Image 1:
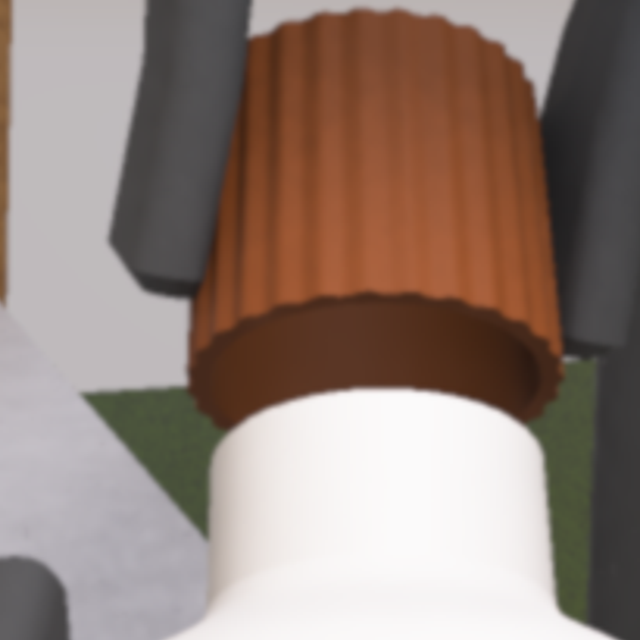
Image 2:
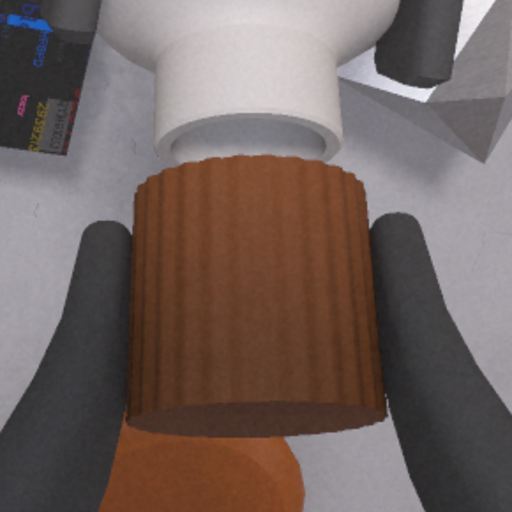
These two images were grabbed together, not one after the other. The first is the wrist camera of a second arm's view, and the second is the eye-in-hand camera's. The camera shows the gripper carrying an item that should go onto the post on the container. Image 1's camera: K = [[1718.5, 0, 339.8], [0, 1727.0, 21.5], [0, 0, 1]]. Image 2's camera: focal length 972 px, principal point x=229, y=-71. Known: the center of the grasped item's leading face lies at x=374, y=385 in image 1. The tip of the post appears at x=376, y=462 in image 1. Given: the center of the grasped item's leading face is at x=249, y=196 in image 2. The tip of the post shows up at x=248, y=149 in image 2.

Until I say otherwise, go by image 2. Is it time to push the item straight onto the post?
Yes. It's lined up and straight, so push it straight on.
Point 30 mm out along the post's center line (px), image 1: x=368, y=147
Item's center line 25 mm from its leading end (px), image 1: x=368, y=132
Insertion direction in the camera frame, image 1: [0.01, 0.78, -0.62]
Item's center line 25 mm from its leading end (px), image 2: x=256, y=402
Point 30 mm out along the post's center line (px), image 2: x=255, y=387
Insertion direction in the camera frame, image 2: [-0.02, -0.83, 0.56]
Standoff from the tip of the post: 6.6 mm
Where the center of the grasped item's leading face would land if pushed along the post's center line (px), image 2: x=248, y=149
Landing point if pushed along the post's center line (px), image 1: x=376, y=462
